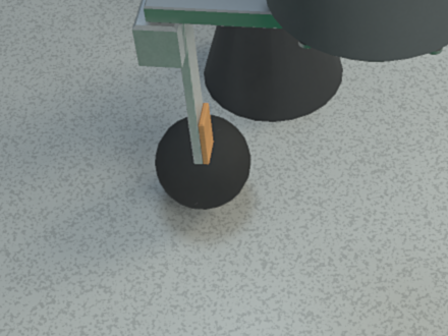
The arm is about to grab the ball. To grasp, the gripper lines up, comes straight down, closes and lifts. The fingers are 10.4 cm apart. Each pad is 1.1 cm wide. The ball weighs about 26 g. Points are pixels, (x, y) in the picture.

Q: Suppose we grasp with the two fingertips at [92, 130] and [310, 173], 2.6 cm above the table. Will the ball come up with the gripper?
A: Yes.
